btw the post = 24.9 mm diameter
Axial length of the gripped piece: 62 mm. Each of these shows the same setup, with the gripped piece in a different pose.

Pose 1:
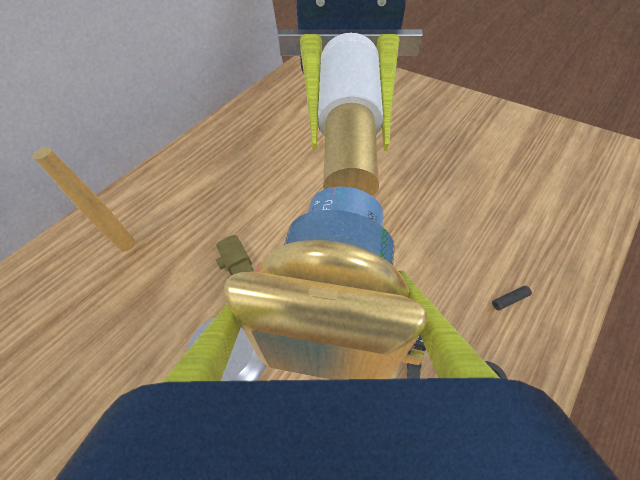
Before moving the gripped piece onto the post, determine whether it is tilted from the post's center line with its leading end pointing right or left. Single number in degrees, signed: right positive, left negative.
8.3

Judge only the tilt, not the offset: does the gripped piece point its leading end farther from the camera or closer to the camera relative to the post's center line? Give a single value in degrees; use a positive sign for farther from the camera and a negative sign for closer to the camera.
5.4

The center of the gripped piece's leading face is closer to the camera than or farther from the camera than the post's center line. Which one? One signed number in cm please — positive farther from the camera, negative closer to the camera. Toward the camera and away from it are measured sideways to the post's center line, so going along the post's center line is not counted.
-0.39
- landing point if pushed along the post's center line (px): (345, 181)

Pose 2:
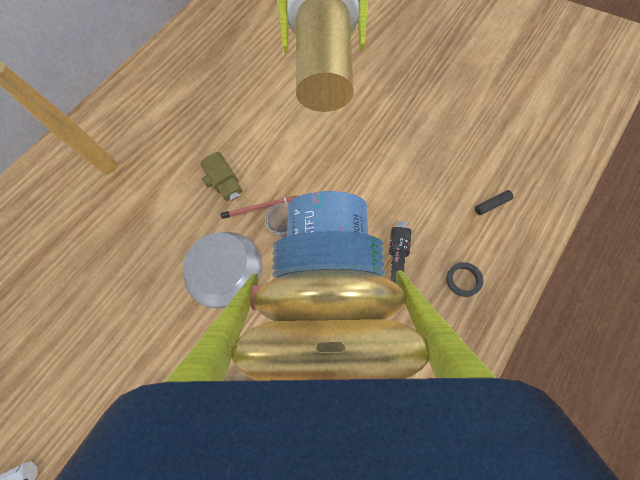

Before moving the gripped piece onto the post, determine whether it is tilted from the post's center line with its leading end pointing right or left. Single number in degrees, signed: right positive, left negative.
0.0

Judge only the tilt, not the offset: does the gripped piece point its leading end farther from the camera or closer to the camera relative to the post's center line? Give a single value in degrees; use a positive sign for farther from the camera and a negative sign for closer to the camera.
0.0

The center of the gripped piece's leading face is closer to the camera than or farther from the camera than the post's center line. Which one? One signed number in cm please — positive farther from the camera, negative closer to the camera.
0.00
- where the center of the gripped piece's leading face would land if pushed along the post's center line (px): (324, 93)

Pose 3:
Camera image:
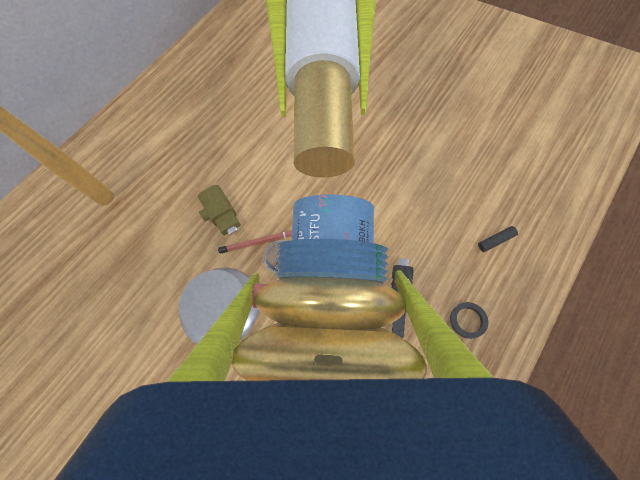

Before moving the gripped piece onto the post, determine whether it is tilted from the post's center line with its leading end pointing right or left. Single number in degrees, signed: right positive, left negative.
3.5

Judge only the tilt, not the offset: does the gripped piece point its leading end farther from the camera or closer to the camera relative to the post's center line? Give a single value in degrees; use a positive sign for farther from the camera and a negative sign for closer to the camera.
-6.8

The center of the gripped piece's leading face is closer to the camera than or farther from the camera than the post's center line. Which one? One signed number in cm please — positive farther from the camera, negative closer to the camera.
-0.32
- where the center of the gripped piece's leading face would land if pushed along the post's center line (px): (332, 159)

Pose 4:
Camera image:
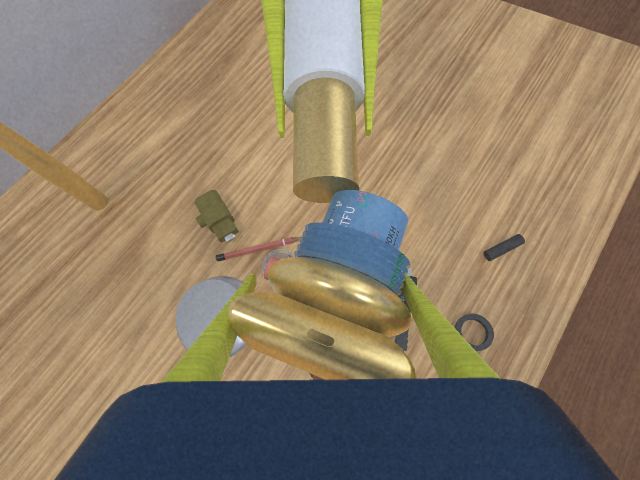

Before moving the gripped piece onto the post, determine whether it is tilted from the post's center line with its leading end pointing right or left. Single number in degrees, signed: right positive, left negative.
21.8

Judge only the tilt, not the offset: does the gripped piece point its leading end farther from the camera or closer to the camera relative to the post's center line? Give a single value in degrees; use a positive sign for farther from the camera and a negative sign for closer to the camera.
2.7

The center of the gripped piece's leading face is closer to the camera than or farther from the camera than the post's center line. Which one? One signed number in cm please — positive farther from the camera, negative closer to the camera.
0.78
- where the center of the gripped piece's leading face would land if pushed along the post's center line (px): (368, 196)

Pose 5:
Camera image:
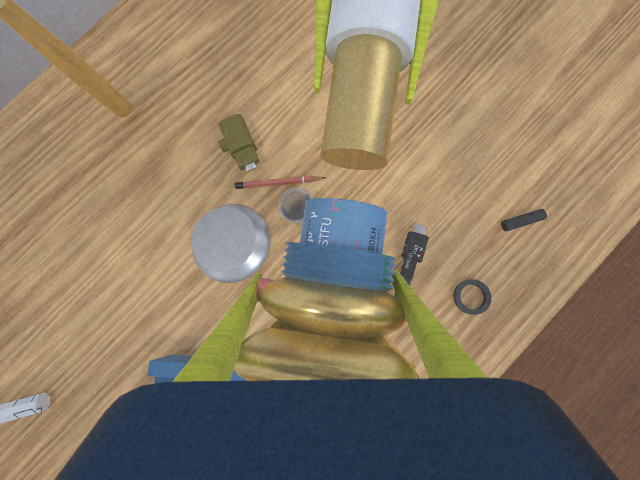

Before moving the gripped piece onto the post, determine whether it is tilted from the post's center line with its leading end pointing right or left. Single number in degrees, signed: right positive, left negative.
0.0

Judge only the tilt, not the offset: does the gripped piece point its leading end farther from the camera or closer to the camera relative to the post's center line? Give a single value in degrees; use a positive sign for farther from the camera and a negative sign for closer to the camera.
0.8

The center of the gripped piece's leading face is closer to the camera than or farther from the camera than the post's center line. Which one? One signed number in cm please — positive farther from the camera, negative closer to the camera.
0.30
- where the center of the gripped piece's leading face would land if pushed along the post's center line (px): (352, 162)
